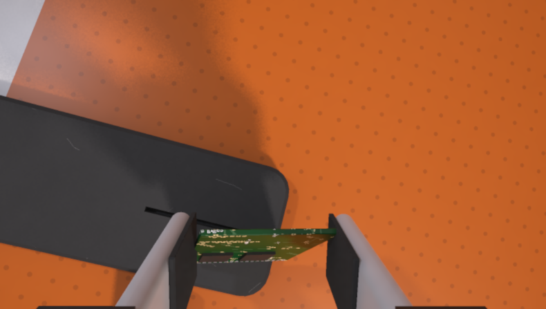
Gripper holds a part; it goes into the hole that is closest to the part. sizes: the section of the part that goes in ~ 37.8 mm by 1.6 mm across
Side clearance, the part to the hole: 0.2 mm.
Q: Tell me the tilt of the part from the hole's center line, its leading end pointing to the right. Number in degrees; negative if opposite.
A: -7

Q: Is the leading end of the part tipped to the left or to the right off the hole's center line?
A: left

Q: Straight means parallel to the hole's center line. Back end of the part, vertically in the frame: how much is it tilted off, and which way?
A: 19°, up

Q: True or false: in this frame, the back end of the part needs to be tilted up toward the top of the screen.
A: False

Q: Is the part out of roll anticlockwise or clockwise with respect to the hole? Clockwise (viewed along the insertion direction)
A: anticlockwise

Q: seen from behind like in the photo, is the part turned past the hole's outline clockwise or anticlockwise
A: anticlockwise

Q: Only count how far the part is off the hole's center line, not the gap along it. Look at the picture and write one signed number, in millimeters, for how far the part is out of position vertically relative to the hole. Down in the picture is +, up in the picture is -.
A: +14.5 mm

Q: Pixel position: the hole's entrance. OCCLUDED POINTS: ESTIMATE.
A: [193, 220]

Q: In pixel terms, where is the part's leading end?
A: [238, 259]

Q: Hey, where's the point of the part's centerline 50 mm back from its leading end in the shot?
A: [270, 234]

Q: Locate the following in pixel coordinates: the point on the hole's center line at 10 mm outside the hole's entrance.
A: [192, 223]

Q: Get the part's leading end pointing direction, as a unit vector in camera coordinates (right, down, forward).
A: [-0.25, 0.37, 0.89]

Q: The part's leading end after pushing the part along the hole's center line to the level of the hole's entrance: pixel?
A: [237, 257]

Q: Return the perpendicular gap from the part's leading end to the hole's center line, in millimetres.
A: 22.4 mm
